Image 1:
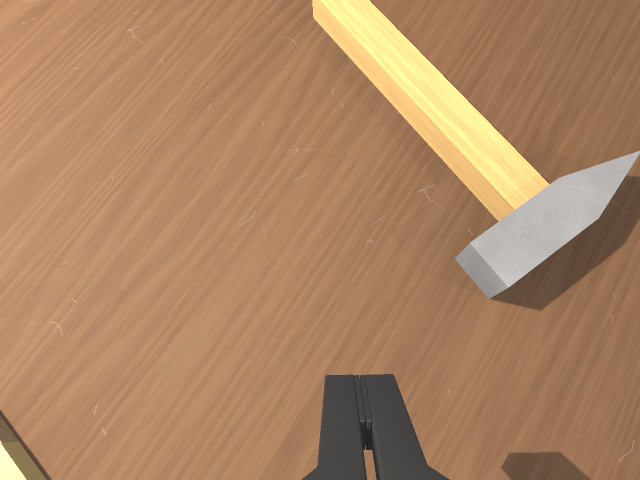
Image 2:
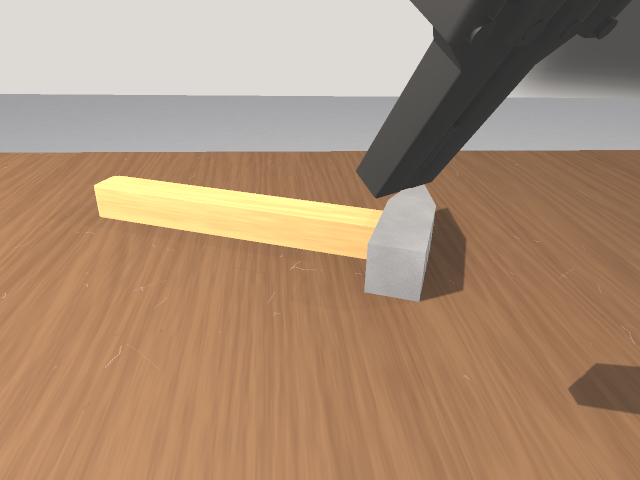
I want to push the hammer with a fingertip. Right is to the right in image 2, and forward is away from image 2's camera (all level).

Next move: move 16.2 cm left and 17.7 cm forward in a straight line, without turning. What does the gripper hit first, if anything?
Nothing
